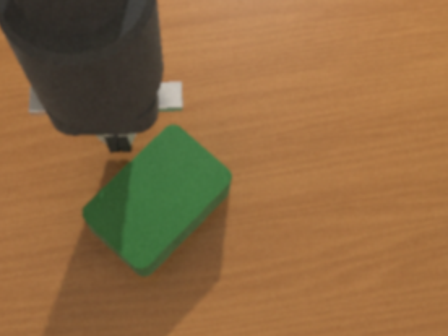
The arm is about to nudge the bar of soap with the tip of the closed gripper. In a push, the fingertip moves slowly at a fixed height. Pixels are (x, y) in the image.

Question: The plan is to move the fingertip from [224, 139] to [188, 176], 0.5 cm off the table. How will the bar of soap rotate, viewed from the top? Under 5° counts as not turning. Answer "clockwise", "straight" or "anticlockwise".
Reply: straight
